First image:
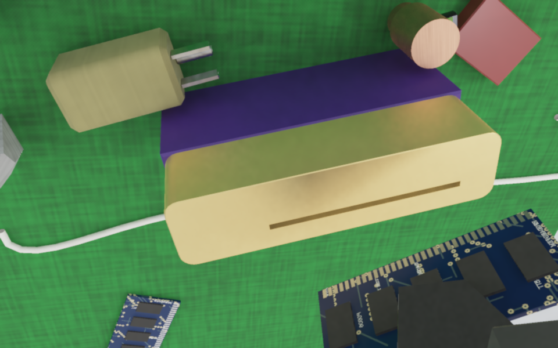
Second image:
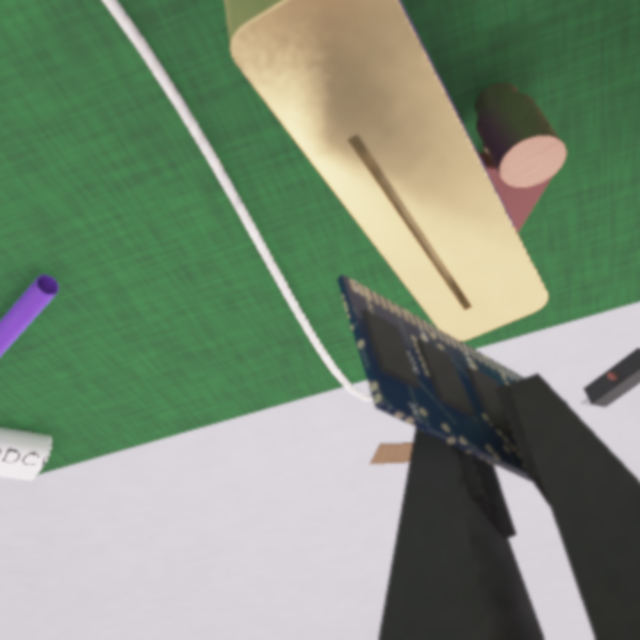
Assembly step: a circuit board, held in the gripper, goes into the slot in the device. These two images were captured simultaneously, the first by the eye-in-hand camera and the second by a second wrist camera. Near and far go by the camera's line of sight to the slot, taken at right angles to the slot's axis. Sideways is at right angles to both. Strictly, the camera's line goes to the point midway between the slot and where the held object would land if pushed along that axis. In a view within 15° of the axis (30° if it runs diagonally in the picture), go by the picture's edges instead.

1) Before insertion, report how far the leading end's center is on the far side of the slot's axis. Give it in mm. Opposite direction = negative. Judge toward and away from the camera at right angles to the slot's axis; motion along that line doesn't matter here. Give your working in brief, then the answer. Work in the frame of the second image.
The second image: leading end at (462, 345), slot at (418, 235)
The first image: leading end at (419, 253), slot at (366, 205)
Let g be the gap along the axis, d the offset away from the second image's camera, and s the offset to the right in the second image
s ≈ 0.6 mm
In the second image it looks 25.3 mm out along the axis: 0.76 g + 0.65 d = 25.3
In the first image it looks 7.4 mm across the axis (right is positive): 0.88 d + 0.47 s = 7.4
Solving: g = 26.4 mm, d = 8.1 mm
=> +8.1
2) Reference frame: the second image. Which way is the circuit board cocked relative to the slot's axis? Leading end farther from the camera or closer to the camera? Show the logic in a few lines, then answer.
If it were straight, the circuit board would be seen about 59° from end-on
It's seen about 49° from end-on
Its back end leans 59 - 49 = 10° closer to the camera, so its leading end points farther from the camera
=> Farther
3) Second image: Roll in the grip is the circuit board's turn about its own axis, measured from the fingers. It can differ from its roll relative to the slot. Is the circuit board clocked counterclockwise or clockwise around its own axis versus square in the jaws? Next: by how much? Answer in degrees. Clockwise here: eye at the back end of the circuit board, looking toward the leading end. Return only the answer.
21° counterclockwise
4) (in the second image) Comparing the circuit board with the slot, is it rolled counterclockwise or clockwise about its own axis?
Counterclockwise
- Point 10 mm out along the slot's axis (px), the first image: (376, 223)
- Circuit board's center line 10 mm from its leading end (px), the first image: (428, 276)
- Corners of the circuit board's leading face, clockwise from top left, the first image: (321, 289), (526, 209), (527, 213), (323, 292)
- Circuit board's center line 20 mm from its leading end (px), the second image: (498, 419)
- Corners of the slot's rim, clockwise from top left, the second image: (348, 141), (359, 136), (472, 305), (463, 309)
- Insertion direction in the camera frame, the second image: [-0.12, -0.69, 0.71]
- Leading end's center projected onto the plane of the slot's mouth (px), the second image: (428, 254)
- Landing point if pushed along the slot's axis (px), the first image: (387, 201)
